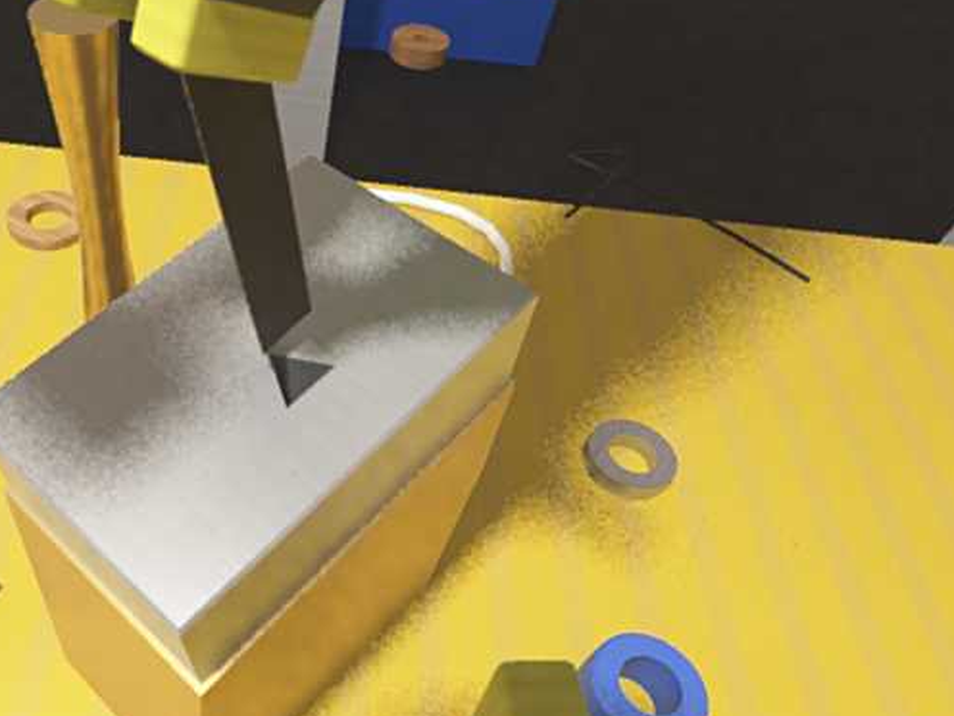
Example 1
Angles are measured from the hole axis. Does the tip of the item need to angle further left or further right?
Further left
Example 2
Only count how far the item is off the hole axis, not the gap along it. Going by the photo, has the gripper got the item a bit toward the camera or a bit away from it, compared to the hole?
A bit away from the camera, 7 mm.
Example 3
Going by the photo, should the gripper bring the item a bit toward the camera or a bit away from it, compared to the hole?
A bit toward the camera, 7 mm.
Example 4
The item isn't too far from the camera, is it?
Yes, it is.
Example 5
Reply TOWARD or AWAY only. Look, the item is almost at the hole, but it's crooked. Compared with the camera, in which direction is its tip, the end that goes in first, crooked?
AWAY
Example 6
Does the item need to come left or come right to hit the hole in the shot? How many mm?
Right, 4 mm
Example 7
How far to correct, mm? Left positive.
-4 mm
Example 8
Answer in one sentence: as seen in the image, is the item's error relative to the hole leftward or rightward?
Its error is leftward.
